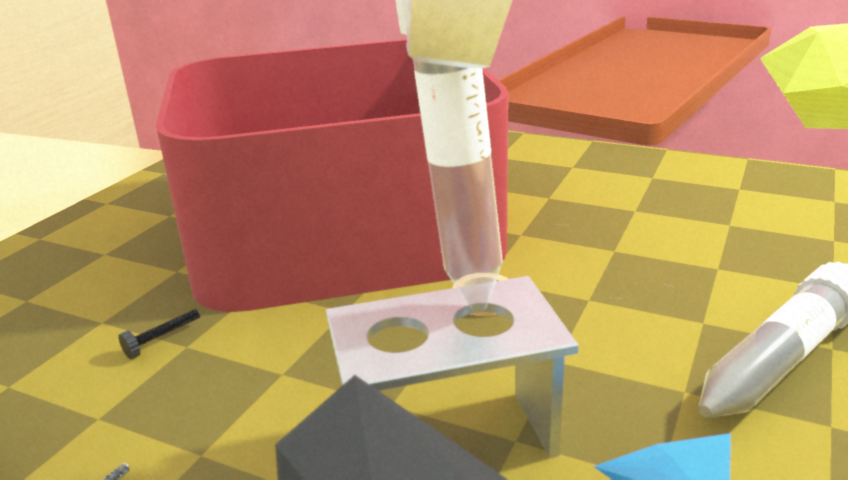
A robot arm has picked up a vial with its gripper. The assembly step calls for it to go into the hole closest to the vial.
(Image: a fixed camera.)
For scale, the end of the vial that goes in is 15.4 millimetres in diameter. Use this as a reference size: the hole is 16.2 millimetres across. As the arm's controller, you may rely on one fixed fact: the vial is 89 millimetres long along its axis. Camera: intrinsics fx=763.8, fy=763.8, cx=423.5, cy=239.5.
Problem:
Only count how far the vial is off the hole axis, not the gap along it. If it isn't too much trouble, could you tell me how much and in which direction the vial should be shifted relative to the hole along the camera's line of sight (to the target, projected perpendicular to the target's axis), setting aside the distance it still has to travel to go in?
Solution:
4.8 mm toward the camera
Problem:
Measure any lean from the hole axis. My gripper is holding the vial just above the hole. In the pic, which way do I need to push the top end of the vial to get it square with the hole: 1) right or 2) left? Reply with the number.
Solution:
1
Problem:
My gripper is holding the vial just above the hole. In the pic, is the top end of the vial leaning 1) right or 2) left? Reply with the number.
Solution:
2
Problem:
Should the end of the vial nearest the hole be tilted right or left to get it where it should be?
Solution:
left
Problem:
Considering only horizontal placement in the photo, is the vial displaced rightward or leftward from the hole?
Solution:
It's displaced leftward.
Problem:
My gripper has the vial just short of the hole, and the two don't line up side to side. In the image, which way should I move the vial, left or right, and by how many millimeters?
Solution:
Right, 1.2 mm
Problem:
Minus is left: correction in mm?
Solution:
1.2 mm
